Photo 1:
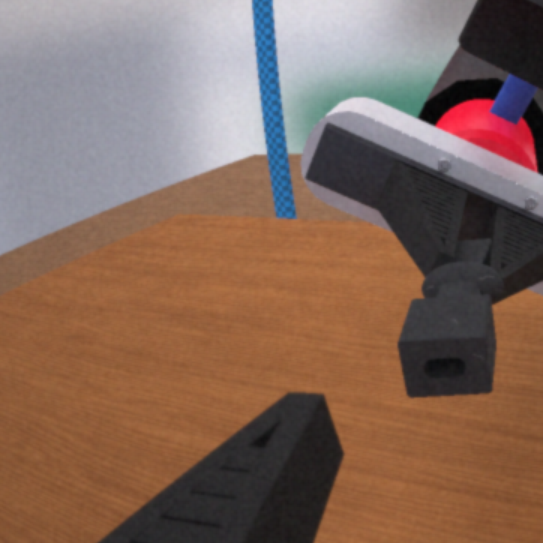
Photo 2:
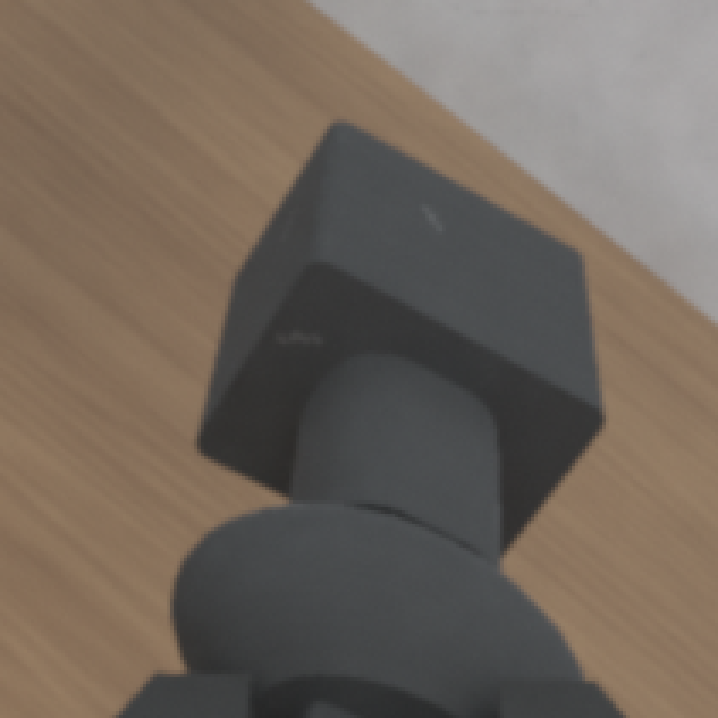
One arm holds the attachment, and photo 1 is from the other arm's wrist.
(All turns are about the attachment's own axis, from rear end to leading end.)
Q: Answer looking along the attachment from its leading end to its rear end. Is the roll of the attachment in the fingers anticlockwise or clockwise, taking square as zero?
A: anticlockwise
